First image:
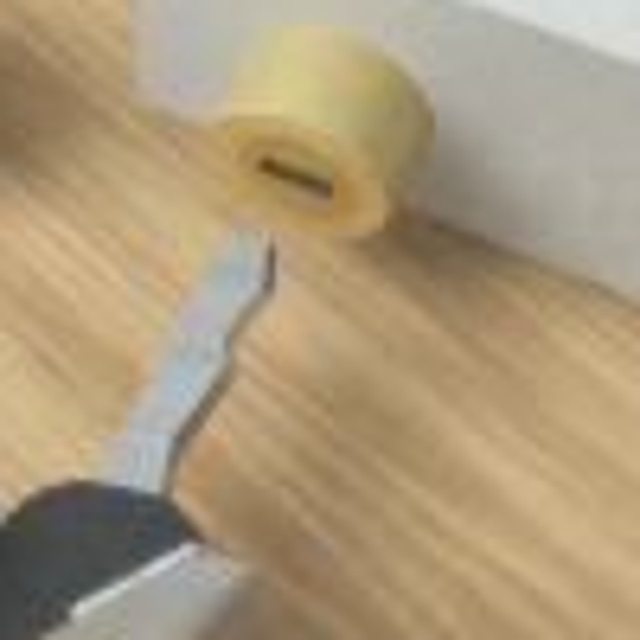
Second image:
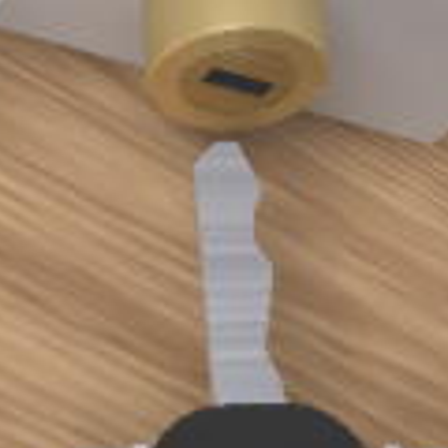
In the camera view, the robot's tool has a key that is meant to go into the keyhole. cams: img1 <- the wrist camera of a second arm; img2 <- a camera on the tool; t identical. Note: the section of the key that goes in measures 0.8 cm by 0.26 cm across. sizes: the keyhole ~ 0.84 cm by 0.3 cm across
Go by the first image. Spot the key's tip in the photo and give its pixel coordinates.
(263, 243)
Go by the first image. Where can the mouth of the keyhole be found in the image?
(296, 177)
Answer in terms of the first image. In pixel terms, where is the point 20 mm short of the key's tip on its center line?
(183, 396)
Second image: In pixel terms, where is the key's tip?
(224, 147)
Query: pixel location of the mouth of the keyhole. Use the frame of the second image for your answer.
(237, 82)
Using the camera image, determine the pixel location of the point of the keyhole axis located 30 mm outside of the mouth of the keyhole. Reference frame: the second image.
(257, 317)
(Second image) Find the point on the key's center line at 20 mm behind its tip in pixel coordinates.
(240, 304)
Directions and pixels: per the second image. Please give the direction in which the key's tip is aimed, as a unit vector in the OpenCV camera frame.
[-0.04, -0.92, 0.39]
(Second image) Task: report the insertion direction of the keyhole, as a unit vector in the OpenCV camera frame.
[-0.02, -0.92, 0.39]
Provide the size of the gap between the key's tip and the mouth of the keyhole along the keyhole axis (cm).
0.7
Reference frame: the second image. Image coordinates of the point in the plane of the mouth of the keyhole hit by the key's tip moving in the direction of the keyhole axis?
(220, 95)
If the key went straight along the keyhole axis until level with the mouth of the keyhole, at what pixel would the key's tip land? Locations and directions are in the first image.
(291, 191)
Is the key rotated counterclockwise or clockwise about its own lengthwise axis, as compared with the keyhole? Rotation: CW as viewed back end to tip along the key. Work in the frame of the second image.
Counterclockwise
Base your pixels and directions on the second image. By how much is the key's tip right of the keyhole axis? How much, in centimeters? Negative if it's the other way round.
-0.2
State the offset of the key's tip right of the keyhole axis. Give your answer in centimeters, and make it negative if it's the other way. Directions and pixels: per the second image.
-0.2
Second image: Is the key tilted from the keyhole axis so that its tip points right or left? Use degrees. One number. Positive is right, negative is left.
-1
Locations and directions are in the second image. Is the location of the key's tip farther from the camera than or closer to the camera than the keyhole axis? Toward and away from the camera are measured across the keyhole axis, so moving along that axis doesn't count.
Farther
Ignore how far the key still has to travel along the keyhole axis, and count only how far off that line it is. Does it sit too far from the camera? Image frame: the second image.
Yes.
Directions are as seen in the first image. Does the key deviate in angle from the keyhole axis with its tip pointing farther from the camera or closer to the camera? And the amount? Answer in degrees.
1° farther
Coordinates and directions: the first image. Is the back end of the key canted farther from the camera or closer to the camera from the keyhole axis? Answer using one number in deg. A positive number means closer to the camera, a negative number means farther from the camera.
1
